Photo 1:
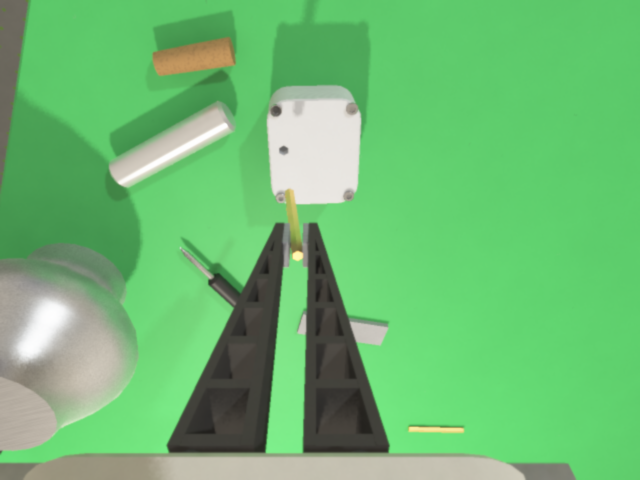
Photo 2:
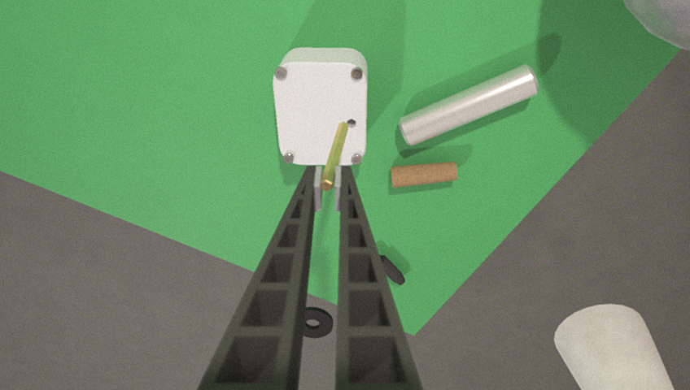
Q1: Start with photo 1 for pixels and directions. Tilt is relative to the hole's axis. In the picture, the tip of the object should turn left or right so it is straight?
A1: right
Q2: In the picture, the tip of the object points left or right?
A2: left
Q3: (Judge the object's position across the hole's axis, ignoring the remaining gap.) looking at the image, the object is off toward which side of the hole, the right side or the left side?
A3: the right side
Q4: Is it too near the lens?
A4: No
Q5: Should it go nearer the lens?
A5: Yes
